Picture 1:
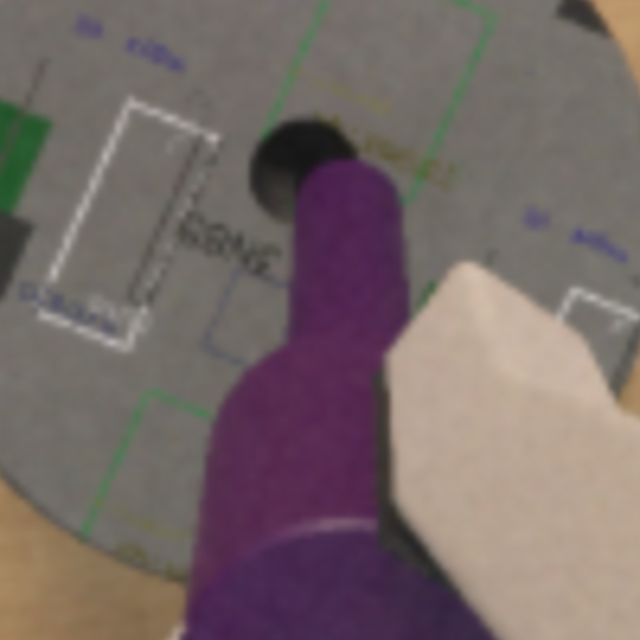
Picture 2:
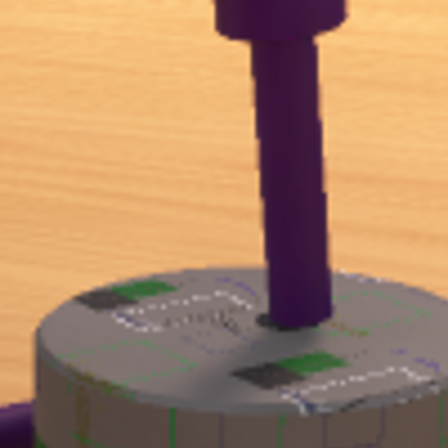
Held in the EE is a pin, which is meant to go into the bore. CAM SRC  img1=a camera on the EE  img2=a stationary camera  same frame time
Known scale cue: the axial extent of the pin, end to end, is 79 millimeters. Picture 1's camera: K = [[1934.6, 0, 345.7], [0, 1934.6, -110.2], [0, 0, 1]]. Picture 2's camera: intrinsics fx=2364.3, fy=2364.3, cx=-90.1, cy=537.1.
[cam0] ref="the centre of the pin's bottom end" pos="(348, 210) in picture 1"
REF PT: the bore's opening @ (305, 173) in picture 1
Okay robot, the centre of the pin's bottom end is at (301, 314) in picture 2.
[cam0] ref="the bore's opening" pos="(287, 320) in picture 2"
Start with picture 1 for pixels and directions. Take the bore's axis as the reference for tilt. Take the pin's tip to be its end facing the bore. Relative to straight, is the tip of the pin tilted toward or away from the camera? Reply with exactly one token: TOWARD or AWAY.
TOWARD
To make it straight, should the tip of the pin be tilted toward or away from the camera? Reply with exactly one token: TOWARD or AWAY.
AWAY
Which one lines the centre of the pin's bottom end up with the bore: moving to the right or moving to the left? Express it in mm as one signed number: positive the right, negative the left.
-4
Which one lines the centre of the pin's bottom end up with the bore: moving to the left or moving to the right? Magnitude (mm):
Left, 4 mm
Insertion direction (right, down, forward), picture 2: [0.03, 0.92, 0.39]
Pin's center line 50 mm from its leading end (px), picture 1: (349, 452)
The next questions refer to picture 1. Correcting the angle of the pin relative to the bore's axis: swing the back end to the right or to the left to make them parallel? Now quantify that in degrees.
Right, 4.2°
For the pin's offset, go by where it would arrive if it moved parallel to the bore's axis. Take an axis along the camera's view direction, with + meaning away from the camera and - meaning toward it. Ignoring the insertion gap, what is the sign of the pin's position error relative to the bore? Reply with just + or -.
+
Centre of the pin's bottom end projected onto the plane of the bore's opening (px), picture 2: (300, 329)
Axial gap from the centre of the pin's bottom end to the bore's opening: 3 mm
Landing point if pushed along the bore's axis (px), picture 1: (347, 203)
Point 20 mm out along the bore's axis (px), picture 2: (291, 210)
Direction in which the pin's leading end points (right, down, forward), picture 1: [0.00, -0.21, 0.98]
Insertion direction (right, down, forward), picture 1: [-0.06, -0.12, 0.99]
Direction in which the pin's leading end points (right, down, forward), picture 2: [0.13, 0.90, 0.42]
